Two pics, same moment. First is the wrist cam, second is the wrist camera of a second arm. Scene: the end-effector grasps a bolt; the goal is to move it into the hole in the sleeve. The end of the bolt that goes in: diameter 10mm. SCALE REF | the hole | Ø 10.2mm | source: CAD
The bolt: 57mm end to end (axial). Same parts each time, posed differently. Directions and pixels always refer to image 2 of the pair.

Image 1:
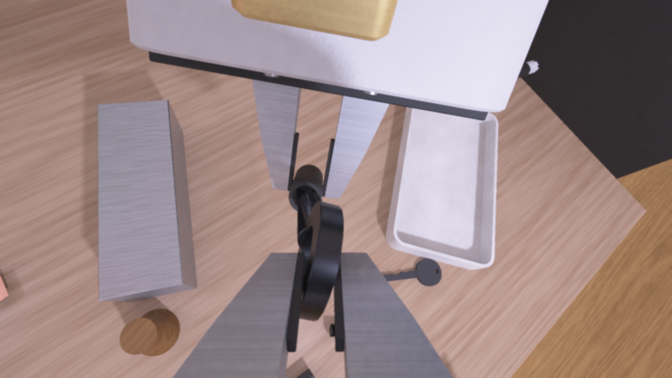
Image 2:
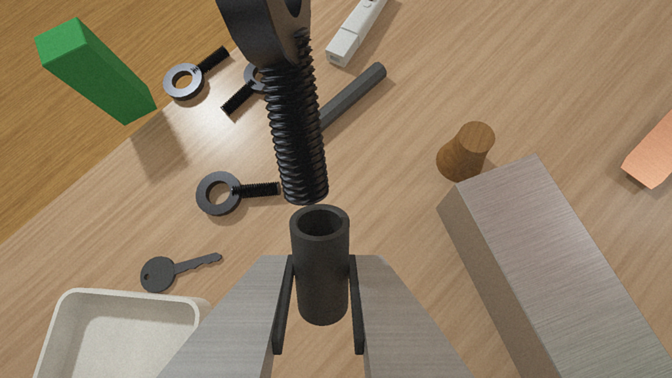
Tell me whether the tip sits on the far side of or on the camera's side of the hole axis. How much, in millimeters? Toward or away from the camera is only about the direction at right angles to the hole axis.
1 mm to the camera's side
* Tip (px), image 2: (306, 193)
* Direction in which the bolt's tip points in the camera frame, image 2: [0.10, 0.84, 0.54]
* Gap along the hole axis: 8 mm

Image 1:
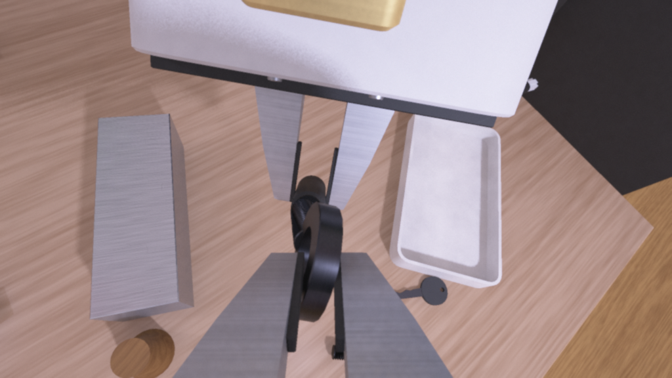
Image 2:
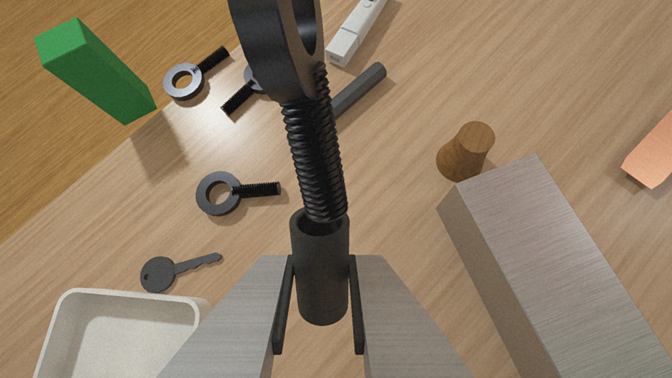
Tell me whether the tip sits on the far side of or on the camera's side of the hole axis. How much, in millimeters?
0 mm
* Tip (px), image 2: (327, 210)
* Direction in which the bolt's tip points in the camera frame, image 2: [0.15, 0.83, 0.54]
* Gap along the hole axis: 3 mm
